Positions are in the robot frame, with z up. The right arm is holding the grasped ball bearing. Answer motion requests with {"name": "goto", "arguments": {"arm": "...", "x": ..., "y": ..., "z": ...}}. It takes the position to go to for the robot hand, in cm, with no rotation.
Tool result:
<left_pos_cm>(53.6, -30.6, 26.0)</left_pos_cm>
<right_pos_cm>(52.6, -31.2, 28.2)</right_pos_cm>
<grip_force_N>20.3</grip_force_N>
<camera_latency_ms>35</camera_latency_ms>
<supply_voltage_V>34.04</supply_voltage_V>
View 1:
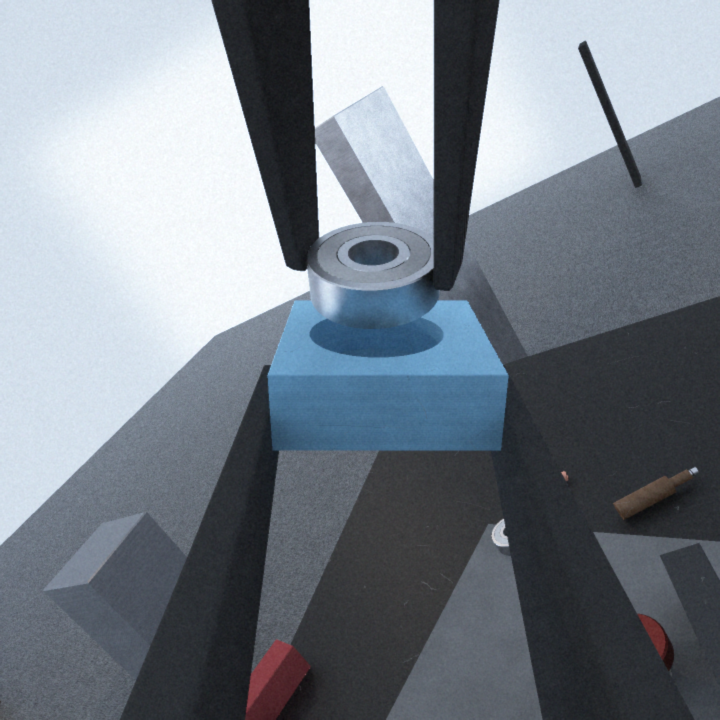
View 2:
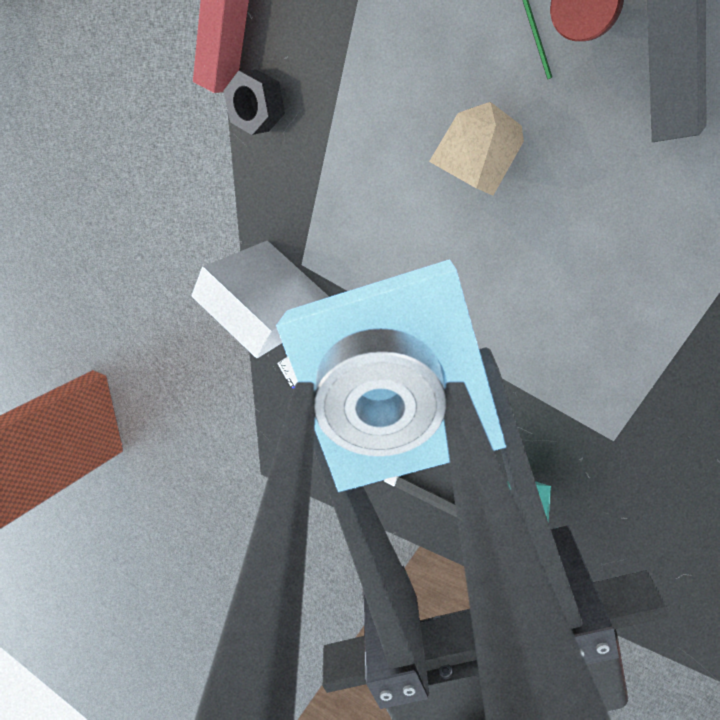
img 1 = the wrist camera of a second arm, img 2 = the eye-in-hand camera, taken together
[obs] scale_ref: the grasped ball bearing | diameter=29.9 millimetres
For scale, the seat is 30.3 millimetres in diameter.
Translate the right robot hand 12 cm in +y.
{"name": "goto", "arguments": {"arm": "right", "x": 52.6, "y": -19.2, "z": 28.2}}
